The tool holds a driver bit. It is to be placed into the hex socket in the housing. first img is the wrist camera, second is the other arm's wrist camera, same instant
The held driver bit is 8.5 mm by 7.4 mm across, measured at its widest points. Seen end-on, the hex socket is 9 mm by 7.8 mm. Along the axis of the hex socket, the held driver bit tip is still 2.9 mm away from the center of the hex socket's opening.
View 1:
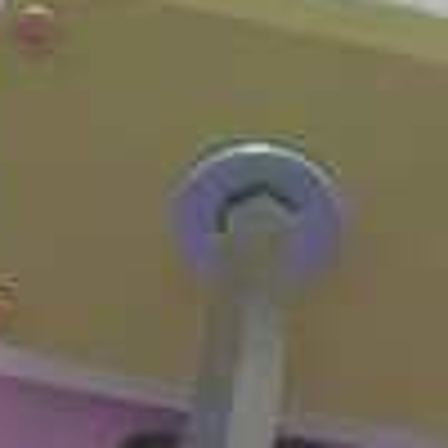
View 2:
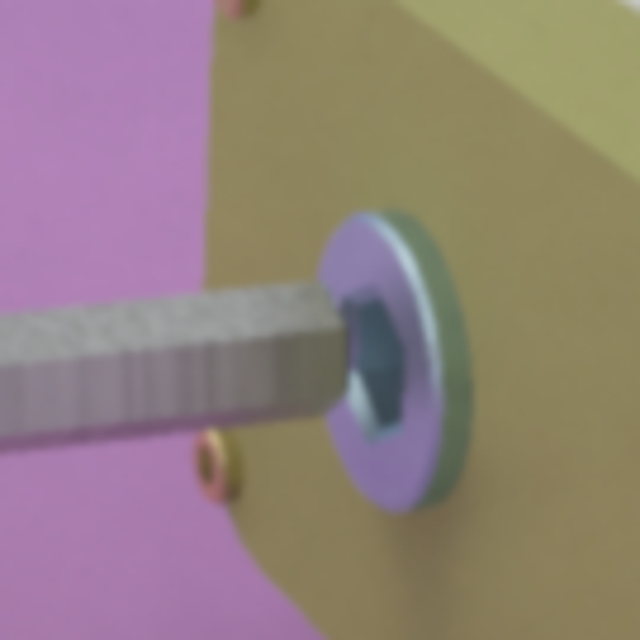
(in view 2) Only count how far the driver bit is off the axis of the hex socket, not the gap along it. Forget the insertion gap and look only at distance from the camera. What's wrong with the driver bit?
Too close to the camera.

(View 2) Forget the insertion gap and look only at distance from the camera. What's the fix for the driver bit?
Move it away from the camera.

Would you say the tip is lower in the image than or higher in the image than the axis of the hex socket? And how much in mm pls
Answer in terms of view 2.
higher, 1.3 mm

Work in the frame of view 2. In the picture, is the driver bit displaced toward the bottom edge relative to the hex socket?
No

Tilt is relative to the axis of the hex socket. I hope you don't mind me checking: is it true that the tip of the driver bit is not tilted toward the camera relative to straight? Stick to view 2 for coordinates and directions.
No
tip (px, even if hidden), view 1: [262, 226]
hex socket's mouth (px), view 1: [257, 225]
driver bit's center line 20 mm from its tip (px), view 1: [247, 329]
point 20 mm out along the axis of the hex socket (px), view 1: [251, 327]
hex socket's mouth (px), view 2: [371, 364]
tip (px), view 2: [330, 348]
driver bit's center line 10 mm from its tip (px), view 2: [176, 365]
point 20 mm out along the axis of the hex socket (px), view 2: [66, 405]
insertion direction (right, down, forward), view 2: [0.92, -0.14, 0.37]
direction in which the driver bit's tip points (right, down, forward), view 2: [0.93, -0.12, 0.34]
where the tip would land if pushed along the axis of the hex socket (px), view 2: [374, 342]
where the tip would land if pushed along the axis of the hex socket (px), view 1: [263, 213]
